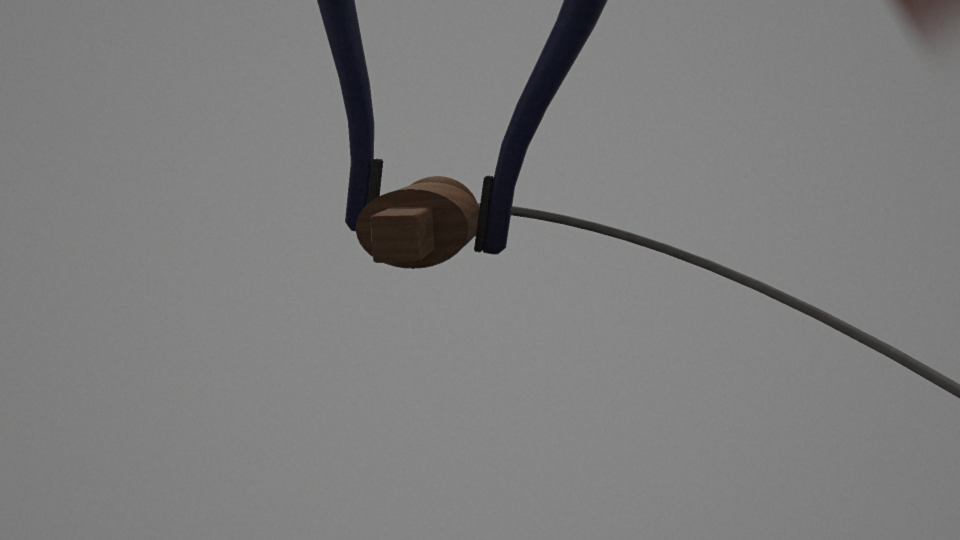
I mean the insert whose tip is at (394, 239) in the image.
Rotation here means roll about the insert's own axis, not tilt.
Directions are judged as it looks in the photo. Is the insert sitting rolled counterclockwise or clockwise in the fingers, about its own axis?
counterclockwise
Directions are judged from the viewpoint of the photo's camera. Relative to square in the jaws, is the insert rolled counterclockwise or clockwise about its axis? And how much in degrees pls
counterclockwise, 10°
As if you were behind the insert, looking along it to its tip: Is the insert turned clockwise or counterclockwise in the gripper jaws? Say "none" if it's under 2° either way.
clockwise
